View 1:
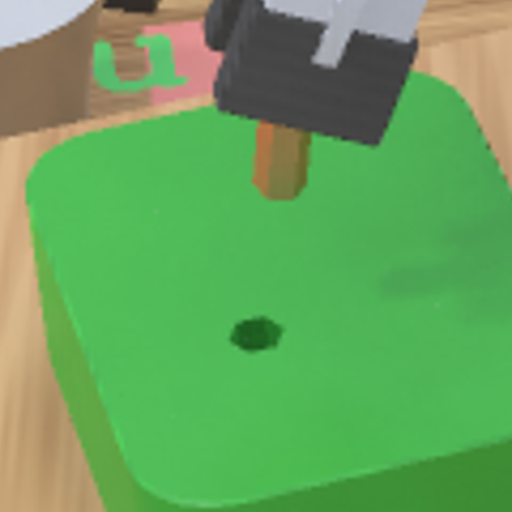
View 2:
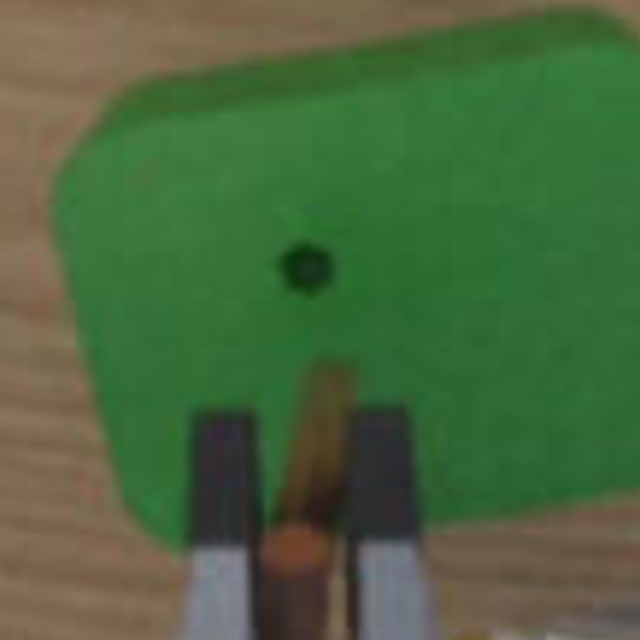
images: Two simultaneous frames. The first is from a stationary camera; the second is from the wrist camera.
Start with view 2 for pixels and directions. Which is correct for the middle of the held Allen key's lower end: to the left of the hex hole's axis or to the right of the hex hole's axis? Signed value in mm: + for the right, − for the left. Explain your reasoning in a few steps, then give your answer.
Tip at (332, 377), hex hole at (306, 269)
Gap along the axis ≈ 21.8 mm
Pushed straight in, it lands at (336, 306)
Its miss has a component of 32.2 px to the right
Scale that way ≈ 7.82 px/mm
Offset = 32.2 / 7.82 = 4.1 mm
=> 4.1
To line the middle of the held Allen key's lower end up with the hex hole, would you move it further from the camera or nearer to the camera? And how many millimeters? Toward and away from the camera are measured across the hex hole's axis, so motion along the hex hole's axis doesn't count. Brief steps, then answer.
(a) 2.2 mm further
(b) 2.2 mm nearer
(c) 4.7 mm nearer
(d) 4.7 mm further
View 2: tip at (332, 377), hex hole at (306, 269)
View 1: tip at (279, 186), hex hole at (256, 334)
Let g be the gap along the axis, d the offset away from view 2's camera, and s the offset to the right in view 2
s ≈ 4.1 mm
In view 2 it looks 12.1 mm out along the axis: 0.36 g + 0.93 d - 0.03 s = 12.1
In view 1 it looks 19.2 mm out along the axis: 0.77 g - 0.04 d + 0.64 s = 19.2
Solving: g = 21.8 mm, d = 4.7 mm
=> c
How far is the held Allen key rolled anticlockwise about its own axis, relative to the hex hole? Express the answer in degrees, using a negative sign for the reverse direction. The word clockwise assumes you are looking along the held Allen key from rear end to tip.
-13
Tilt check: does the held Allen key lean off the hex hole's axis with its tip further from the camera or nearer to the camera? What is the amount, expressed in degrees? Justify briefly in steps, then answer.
Tip at (332, 377)
30 mm back along its center line: (300, 543)
If it were straight, that would be at (325, 509)
The difference has a component of 38.0 px further from the camera
At about 8.71 px/mm, that's 38.0 / 8.71 = 4.4 mm
Its rear end leans asin(4.4 / 30) = 8° that way, so its tip points nearer to the camera
=> nearer, 8°
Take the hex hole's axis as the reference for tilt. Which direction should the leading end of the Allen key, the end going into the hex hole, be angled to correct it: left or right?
left
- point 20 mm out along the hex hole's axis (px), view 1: (244, 218)
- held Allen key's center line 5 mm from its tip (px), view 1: (281, 158)
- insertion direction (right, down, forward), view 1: [0.02, 0.76, 0.65]
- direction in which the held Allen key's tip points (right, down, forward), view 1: [-0.13, 0.71, 0.69]
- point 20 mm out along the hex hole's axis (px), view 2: (300, 330)
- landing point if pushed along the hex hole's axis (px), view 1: (291, 312)
